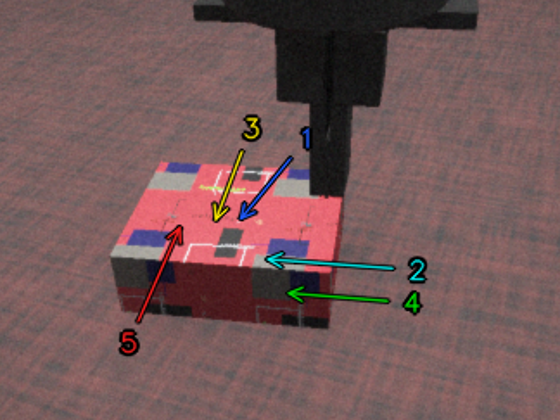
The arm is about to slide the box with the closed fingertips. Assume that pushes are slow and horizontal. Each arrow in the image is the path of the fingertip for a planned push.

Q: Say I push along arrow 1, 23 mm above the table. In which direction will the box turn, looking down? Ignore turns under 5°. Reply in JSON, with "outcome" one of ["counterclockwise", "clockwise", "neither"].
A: {"outcome": "neither"}

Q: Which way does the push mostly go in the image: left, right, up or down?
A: down
